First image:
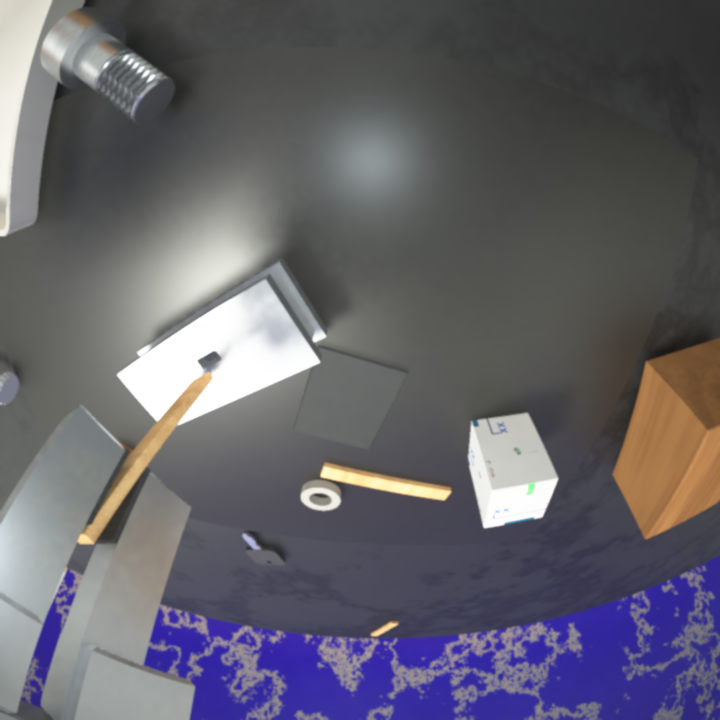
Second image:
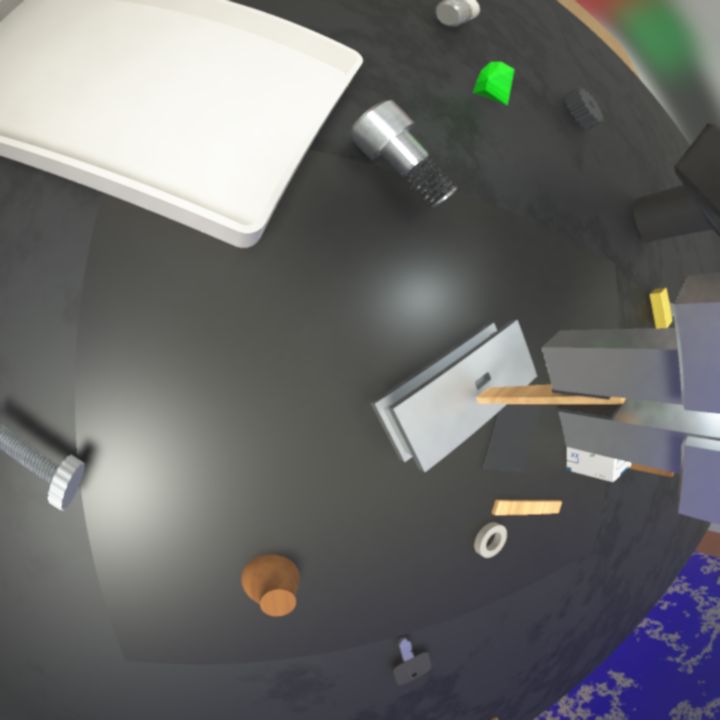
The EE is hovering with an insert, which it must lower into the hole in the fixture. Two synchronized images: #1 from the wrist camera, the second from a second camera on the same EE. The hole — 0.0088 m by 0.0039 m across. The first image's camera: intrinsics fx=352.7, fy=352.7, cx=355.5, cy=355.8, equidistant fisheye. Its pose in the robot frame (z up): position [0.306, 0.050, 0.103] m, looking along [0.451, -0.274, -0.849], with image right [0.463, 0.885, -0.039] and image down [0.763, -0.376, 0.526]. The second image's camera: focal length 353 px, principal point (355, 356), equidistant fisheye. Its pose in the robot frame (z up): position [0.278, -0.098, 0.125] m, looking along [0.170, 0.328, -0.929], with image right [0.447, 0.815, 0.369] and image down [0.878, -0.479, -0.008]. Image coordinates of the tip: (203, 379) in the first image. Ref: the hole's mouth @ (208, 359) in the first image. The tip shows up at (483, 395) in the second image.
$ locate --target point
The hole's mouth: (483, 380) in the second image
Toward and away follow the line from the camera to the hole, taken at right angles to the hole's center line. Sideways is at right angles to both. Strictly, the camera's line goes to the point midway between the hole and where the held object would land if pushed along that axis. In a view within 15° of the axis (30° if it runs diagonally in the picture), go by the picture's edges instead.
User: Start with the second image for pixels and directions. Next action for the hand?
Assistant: Swing the insert's tail end 5 deg toward the bottom of the picture and 3 deg away from the viewer, pivoting on its tip. Move the insert 0.0056 m toward the top of the picture and 0.0014 m away from the viewer. Then guide it straight in.
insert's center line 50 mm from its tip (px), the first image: (110, 498)
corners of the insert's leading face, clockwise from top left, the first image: (192, 380), (209, 371), (214, 378), (197, 387)
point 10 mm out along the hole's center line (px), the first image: (195, 378)
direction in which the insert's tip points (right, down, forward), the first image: [0.08, -0.45, 0.89]
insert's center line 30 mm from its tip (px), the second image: (541, 394)
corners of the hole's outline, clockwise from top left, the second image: (474, 382), (488, 371), (491, 379), (477, 390)
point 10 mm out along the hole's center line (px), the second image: (500, 382)
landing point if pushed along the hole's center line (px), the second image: (479, 394)
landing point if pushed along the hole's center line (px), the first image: (206, 374)
